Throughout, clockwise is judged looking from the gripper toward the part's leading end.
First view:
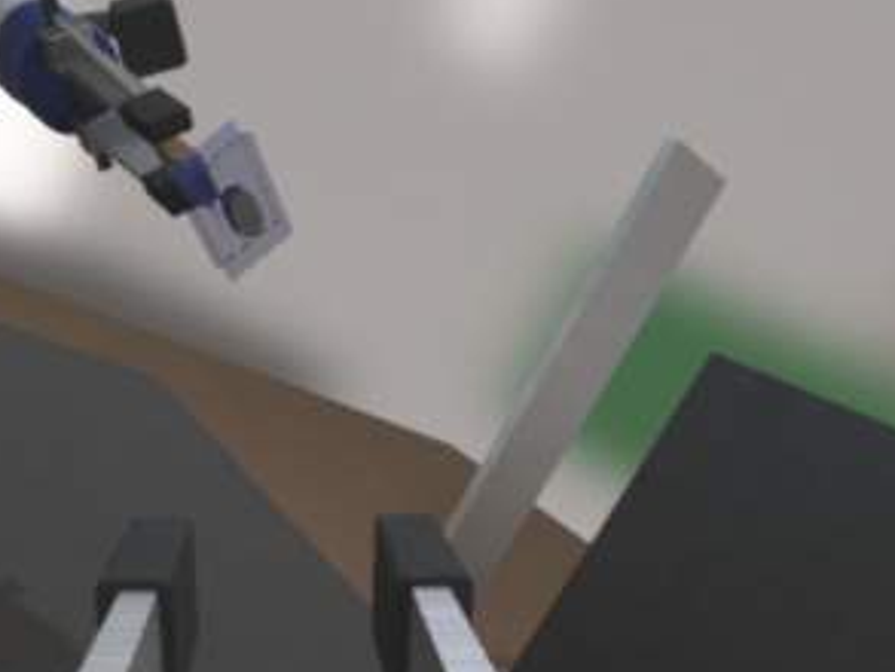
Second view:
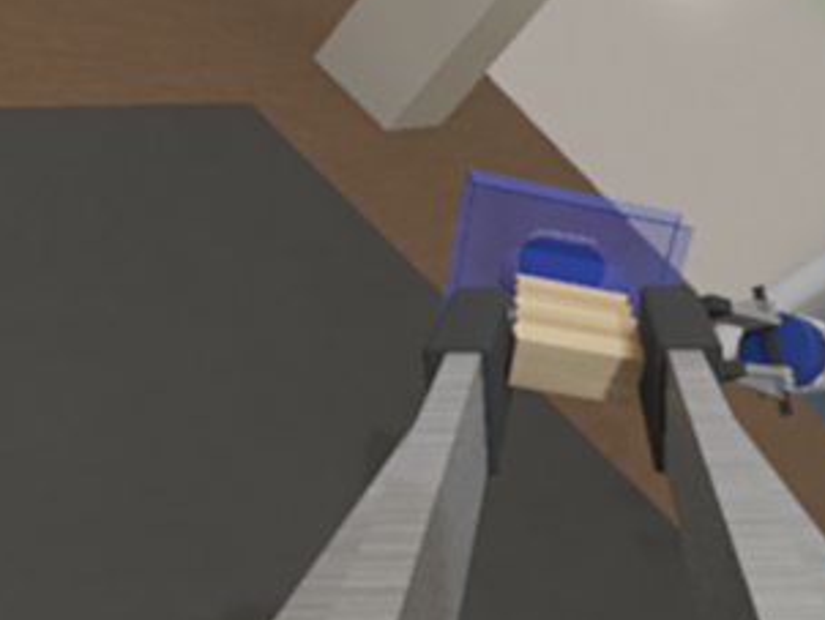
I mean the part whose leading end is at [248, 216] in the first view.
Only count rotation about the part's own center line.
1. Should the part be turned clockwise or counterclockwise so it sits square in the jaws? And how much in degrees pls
Counterclockwise, 13 degrees
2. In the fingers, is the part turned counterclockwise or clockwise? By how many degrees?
Clockwise, 13 degrees
